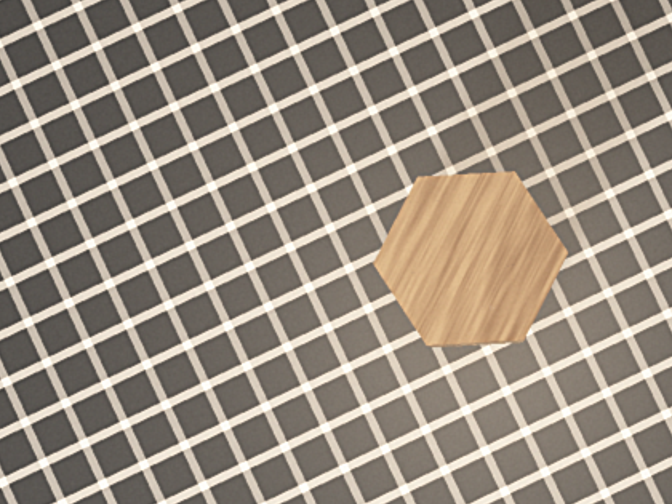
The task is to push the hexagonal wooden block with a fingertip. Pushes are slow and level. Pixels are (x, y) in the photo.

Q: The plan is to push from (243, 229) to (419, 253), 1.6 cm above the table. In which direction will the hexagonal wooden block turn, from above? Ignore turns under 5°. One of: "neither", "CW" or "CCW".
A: neither
